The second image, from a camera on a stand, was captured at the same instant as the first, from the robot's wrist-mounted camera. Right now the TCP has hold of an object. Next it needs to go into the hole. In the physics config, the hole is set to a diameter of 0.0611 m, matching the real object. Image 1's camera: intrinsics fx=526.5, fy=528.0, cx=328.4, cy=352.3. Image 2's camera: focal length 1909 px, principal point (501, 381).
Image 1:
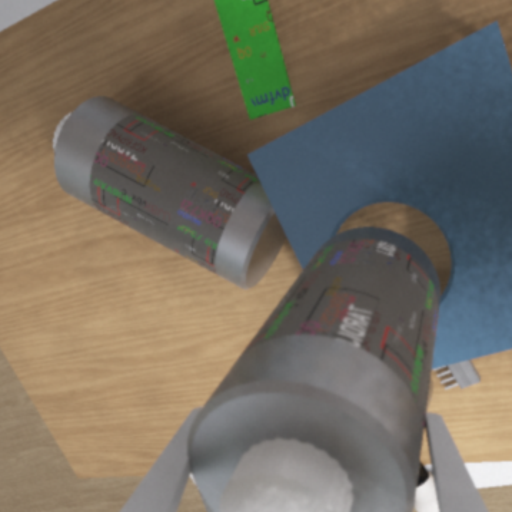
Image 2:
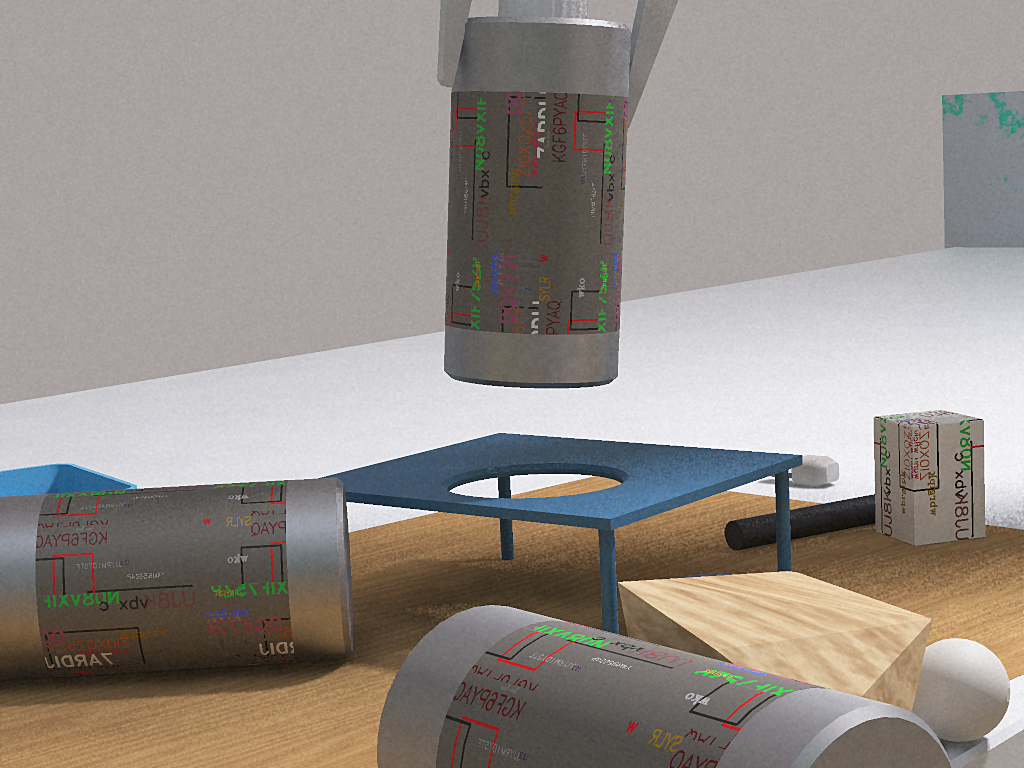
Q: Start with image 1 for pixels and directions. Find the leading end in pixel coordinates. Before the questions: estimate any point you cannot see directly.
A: (371, 292)
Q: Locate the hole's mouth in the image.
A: (388, 265)
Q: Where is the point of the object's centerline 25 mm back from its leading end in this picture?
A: (361, 317)
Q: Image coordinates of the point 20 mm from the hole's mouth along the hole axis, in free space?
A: (379, 279)
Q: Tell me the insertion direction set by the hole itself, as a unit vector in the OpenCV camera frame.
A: [0.30, -0.47, 0.83]
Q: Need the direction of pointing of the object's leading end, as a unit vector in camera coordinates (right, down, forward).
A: [0.23, -0.50, 0.84]
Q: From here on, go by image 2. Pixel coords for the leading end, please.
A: (530, 378)
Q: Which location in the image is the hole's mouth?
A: (535, 479)
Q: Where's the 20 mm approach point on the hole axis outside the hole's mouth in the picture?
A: (532, 422)
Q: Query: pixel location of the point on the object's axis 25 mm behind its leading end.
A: (533, 305)
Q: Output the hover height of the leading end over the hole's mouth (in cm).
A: 3.54
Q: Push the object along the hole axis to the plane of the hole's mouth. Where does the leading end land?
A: (535, 479)
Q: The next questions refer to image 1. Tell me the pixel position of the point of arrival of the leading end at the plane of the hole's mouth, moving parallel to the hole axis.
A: (388, 265)
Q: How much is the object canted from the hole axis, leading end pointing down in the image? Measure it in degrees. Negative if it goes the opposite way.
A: -1
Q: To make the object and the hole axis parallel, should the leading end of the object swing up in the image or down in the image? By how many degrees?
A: 1 degree down
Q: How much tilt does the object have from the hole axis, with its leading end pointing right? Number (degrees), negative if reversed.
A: -4
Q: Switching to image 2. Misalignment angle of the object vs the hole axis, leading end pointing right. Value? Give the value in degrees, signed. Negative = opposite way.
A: -4
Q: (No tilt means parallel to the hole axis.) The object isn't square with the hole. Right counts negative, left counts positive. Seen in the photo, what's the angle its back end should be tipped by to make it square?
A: 4°
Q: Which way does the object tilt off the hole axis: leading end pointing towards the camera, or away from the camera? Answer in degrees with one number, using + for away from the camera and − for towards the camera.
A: -1
